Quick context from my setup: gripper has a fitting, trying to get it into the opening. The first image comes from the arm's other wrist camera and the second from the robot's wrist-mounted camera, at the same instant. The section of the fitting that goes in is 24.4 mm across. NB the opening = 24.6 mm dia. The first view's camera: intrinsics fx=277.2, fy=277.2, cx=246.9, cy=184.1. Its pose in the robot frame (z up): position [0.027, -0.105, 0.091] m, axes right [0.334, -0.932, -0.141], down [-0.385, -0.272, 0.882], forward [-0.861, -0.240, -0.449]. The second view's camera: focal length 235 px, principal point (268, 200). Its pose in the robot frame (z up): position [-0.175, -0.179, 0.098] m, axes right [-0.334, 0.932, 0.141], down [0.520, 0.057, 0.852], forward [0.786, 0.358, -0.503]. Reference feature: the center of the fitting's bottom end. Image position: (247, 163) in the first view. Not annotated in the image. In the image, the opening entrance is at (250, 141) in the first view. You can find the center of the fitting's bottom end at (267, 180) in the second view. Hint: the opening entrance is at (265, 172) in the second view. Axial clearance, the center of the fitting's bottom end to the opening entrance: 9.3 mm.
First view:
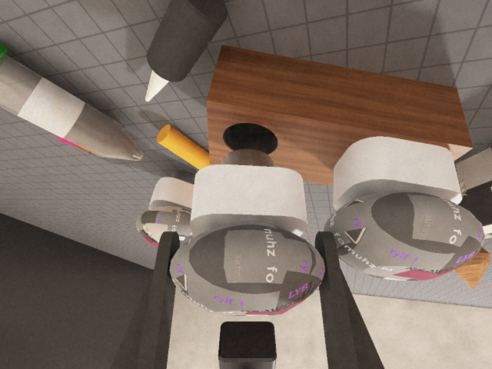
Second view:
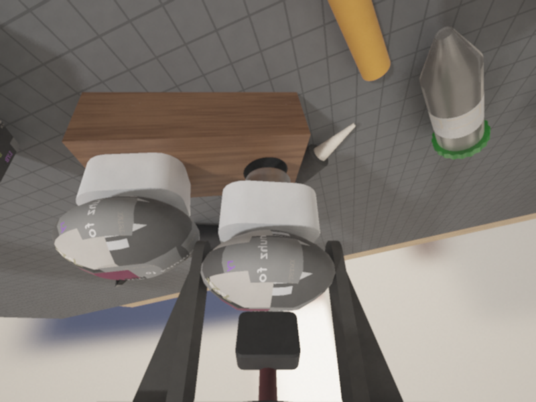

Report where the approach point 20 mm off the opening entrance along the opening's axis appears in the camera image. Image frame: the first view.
(244, 178)
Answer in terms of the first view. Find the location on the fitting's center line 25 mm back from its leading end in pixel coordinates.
(247, 212)
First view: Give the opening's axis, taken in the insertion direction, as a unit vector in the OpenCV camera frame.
[0.14, -0.88, 0.45]
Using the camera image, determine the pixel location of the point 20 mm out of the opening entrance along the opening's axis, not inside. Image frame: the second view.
(270, 201)
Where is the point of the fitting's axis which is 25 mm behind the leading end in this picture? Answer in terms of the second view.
(267, 222)
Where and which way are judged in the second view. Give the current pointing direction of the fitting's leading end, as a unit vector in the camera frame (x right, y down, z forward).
[0.00, -0.88, 0.48]
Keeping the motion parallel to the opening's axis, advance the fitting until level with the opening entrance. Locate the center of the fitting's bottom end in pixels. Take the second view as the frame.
(265, 166)
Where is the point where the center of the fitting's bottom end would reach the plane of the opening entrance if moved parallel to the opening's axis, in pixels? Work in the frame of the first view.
(250, 146)
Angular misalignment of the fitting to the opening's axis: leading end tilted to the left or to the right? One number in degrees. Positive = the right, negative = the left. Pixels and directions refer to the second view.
8
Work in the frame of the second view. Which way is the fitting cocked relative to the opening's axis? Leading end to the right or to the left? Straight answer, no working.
Right
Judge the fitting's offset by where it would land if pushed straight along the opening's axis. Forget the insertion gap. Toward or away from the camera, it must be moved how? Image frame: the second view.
Away from the camera
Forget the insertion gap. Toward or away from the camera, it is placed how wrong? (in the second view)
Too much toward the camera
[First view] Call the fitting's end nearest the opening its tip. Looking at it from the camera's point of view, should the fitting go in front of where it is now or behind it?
front
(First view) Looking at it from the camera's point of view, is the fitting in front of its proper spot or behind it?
behind
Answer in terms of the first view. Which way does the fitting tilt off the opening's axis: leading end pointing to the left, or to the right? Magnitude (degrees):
8° left
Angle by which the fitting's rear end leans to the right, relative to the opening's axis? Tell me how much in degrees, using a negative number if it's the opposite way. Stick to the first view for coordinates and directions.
8
